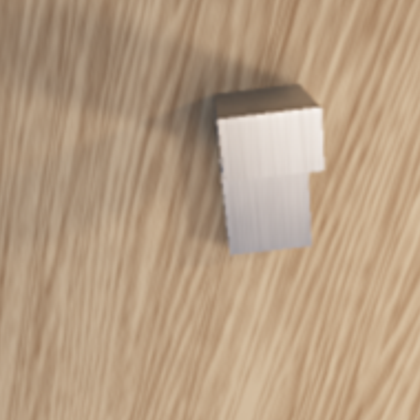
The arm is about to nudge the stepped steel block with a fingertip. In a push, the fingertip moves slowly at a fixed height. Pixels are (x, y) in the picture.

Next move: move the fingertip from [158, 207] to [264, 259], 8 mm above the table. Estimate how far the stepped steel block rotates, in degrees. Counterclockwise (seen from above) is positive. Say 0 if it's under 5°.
18
